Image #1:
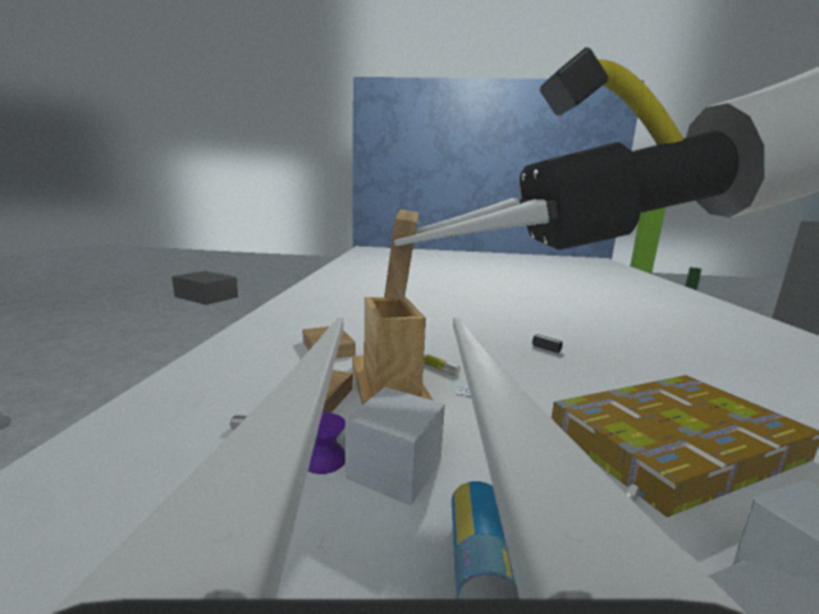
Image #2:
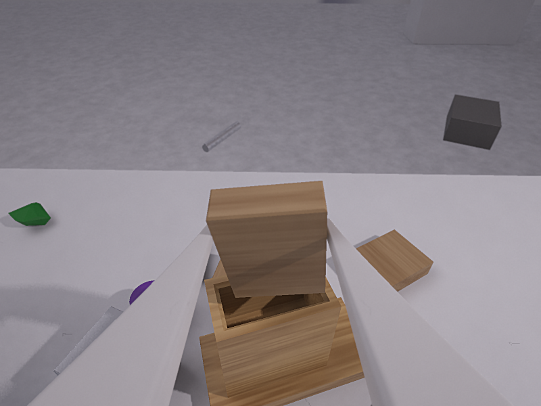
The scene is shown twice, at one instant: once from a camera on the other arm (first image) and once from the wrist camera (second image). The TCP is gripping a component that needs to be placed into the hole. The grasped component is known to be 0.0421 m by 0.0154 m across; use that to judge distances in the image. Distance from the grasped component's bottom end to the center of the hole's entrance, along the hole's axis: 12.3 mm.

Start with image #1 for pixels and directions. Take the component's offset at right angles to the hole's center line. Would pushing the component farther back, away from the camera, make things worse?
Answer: Yes
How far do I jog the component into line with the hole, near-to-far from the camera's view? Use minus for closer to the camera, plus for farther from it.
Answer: -4 mm
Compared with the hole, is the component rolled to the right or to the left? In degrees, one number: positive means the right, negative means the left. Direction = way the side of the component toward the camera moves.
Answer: -17
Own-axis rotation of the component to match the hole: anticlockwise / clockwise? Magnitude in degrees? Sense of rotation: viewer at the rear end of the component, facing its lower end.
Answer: 17 degrees anticlockwise
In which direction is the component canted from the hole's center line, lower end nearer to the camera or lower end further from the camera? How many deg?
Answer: 7 degrees further
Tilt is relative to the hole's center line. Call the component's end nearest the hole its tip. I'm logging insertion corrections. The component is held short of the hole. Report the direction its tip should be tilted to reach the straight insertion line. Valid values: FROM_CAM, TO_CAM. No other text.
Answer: TO_CAM
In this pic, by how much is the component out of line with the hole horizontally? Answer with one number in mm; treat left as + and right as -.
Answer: -2 mm
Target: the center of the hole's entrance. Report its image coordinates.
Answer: (392, 306)
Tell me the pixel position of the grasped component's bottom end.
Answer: (396, 290)
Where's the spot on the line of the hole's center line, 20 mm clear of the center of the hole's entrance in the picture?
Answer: (393, 281)
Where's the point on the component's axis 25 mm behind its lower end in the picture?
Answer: (401, 259)
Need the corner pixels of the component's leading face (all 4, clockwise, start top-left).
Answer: (390, 280), (406, 283), (403, 300), (384, 297)
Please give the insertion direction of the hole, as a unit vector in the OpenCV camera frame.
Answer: [-0.04, 0.96, 0.26]
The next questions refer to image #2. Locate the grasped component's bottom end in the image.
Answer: (279, 281)
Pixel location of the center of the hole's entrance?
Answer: (270, 292)
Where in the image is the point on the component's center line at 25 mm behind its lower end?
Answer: (274, 252)
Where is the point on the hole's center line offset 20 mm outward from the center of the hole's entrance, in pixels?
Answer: (270, 268)
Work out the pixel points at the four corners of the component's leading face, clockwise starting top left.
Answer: (239, 271), (320, 266), (323, 292), (237, 296)
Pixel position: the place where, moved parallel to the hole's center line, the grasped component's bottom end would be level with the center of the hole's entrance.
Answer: (279, 296)
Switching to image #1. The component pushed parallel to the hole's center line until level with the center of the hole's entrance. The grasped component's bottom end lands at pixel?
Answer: (395, 305)
